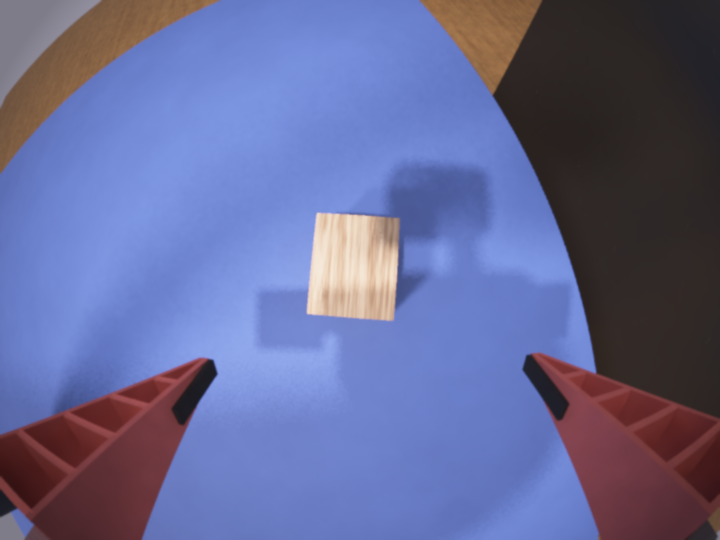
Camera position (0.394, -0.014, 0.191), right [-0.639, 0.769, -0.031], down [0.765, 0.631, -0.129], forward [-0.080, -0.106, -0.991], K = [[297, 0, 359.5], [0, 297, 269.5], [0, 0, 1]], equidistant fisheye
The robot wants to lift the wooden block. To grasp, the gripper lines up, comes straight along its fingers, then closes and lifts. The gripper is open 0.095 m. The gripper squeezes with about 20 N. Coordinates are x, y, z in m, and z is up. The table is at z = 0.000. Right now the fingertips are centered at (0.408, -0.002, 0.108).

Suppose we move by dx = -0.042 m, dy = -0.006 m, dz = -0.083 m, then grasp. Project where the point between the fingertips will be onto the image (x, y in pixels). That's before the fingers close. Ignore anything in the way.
(408, 275)

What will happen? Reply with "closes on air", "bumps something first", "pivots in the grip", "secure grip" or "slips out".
bumps something first
